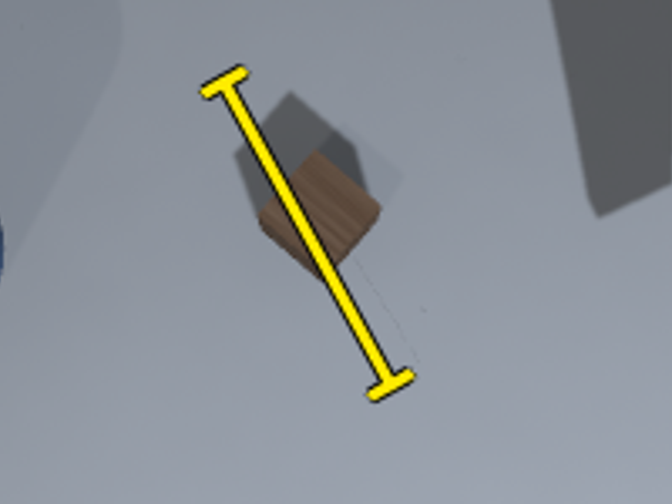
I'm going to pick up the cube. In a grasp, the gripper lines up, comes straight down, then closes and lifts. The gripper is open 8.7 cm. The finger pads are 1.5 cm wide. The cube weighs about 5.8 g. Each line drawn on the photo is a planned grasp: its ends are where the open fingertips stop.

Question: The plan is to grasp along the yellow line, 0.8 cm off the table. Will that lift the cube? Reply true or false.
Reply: true
